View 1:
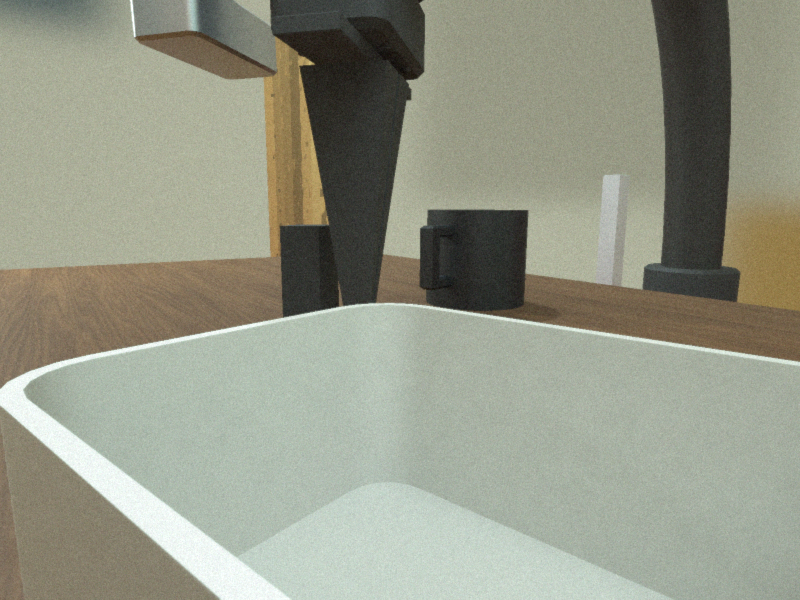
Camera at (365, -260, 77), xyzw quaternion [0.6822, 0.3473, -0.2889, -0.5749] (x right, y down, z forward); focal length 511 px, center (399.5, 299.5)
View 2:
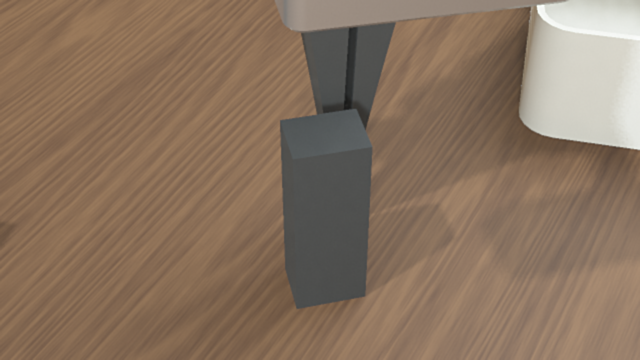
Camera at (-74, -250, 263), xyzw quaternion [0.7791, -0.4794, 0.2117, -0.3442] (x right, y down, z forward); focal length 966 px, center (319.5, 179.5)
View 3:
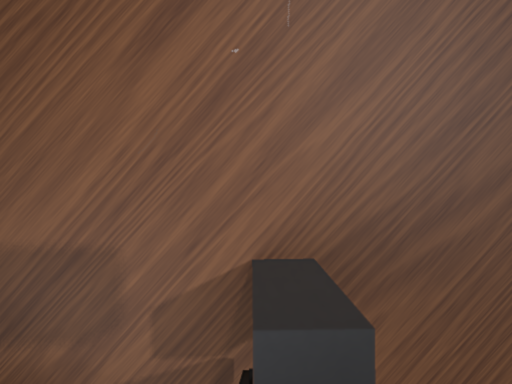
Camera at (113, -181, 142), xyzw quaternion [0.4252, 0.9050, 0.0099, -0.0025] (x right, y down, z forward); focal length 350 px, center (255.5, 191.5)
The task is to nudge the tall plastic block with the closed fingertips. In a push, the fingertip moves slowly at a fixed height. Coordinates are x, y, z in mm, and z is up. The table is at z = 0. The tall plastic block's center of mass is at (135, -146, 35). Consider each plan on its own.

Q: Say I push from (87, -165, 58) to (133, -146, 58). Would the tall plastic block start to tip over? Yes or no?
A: Yes

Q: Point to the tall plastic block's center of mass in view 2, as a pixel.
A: (325, 213)

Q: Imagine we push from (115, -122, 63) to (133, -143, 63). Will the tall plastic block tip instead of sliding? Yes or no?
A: Yes
